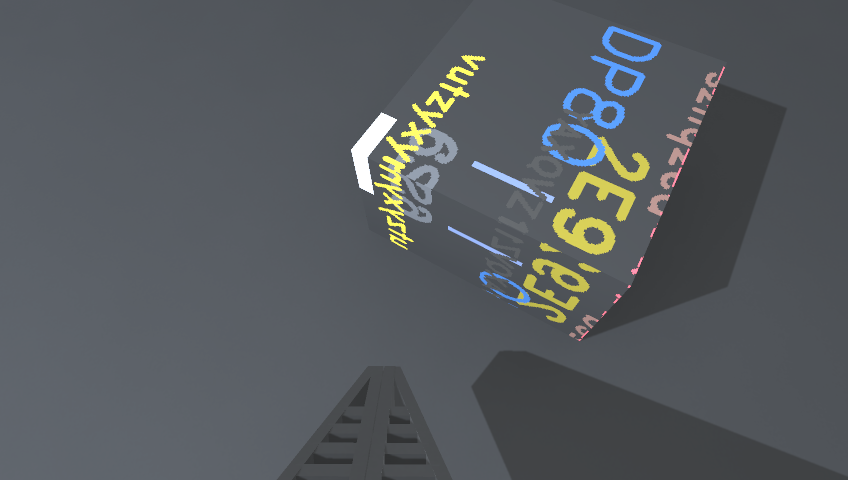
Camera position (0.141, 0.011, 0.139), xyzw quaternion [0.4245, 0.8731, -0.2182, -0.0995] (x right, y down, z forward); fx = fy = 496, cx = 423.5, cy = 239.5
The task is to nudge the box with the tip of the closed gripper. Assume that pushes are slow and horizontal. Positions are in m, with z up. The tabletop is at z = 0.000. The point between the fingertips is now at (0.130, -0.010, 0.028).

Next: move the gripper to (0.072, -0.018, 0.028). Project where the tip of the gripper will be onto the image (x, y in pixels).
(503, 191)

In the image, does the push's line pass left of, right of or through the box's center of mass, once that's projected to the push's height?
Through it

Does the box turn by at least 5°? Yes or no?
No
